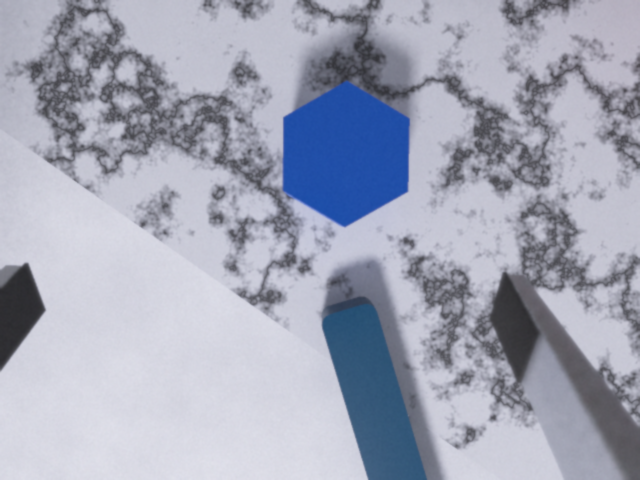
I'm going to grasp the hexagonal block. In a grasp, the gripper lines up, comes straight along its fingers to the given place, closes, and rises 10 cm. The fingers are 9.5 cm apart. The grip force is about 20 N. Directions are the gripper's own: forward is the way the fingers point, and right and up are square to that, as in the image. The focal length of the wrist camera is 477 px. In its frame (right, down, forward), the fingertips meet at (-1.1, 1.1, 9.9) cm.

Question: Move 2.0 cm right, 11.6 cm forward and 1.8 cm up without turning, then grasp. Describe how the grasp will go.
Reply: A finger catches its edge, and pushes it aside.

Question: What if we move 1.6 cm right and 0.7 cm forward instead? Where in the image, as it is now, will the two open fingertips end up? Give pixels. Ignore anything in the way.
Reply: (127, 269) and (558, 277)

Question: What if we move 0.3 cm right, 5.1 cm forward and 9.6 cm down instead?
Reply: (178, 397) and (412, 401)
